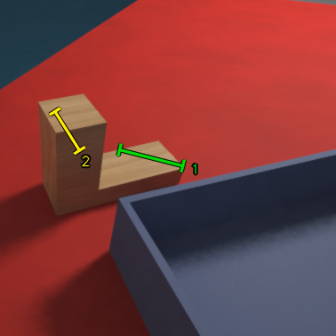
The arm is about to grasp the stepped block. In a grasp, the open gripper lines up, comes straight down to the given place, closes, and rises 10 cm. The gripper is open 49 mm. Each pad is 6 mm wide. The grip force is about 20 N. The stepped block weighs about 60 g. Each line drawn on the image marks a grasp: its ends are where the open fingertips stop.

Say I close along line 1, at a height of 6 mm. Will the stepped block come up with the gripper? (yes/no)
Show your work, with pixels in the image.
Open fingertips: (119, 149) and (182, 165)
Way in: clear.
The fingers overlap it by 10 mm from their tips.
They meet a corner or a slope.
That's too steep for friction to hold.
Answer: no
